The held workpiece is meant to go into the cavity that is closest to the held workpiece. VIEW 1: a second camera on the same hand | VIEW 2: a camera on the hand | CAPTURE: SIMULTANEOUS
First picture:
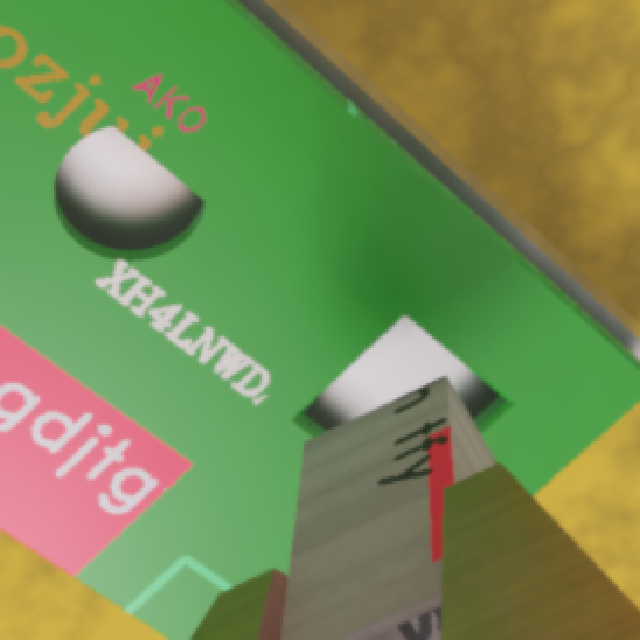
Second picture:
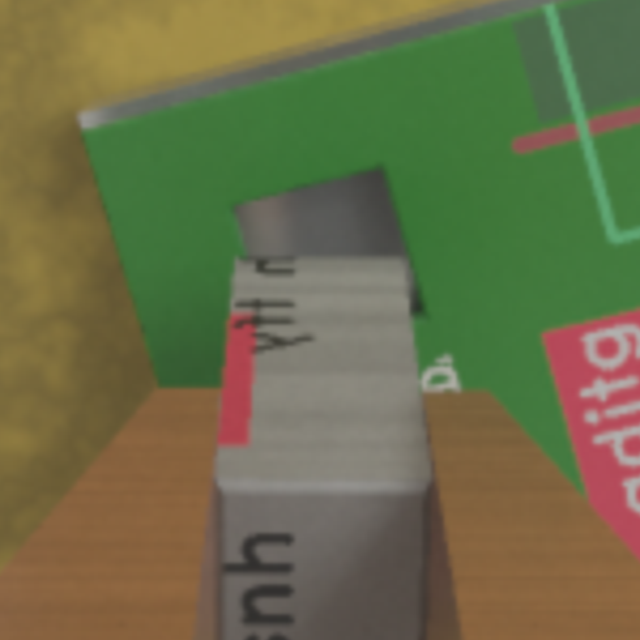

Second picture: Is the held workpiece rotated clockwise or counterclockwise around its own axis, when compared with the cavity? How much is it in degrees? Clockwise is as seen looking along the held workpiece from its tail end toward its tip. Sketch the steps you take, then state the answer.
Across its tip, its midline runs from (243, 329) to (394, 330)
Matched to the cavity, that would run from (246, 349) to (391, 310)
So it's rolled about 17° clockwise
Final answer: 17° clockwise

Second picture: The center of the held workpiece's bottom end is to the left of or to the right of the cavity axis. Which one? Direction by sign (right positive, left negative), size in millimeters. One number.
0.5

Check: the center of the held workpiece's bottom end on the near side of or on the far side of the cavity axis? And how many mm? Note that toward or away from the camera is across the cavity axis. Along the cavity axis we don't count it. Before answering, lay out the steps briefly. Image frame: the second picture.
The second picture: tip at (318, 330), cavity at (326, 263)
The first picture: tip at (412, 468), cavity at (404, 411)
Let g be the gap along the axis, d the offset away from the second picture's camera, and s the offset to the right in the second picture
s ≈ 0.5 mm
In the second picture it looks 5.8 mm out along the axis: 0.33 g + 0.94 d = 5.8
In the first picture it looks 5.2 mm out along the axis: 0.58 g - 0.81 d + 0.07 s = 5.2
Solving: g = 11.8 mm, d = 2.0 mm
Final answer: 2.0 mm to the far side

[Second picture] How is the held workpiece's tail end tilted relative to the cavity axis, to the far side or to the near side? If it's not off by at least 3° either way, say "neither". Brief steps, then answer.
Tip at (318, 330)
30 mm back along its center line: (322, 555)
If it were straight, that would be at (286, 492)
The difference has a component of 57.4 px to the far side
At about 13.57 px/mm, that's 57.4 / 13.57 = 4.2 mm
Its tail end leans asin(4.2 / 30) = 8° that way, so its tip points to the near side
Final answer: Far side

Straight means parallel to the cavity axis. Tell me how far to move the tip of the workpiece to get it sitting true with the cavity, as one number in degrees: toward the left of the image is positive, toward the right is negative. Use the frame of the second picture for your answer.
-6°
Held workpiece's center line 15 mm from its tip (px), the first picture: (414, 564)
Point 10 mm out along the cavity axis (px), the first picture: (420, 472)
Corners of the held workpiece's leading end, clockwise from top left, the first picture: (313, 441), (443, 379), (509, 495), (382, 554)
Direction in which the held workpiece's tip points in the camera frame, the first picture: [-0.01, -0.27, 0.96]
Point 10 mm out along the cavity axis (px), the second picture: (319, 300)
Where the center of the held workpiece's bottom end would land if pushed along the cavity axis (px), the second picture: (327, 284)
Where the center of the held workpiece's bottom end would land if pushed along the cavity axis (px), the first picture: (393, 396)

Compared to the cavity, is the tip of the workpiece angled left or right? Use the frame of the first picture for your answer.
Right.

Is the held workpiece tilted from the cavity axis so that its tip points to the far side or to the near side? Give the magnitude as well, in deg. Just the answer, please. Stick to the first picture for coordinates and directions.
8° to the far side
